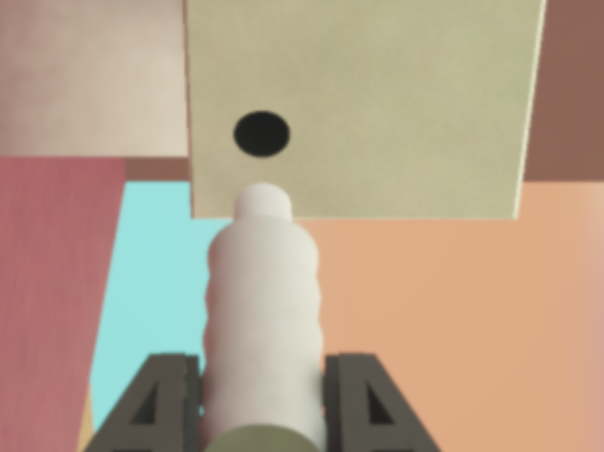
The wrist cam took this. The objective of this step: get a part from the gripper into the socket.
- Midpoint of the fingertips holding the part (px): (262, 371)
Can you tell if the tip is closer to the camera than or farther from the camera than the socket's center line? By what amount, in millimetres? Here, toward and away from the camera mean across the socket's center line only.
3.9 mm closer
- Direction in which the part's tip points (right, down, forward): [0.00, -0.56, 0.83]
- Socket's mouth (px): (261, 134)
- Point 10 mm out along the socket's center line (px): (261, 179)
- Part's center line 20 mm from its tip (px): (262, 322)
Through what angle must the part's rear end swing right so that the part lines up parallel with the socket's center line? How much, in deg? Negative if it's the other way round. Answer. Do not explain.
0.0
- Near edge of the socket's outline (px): (261, 110)
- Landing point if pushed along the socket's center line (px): (262, 109)
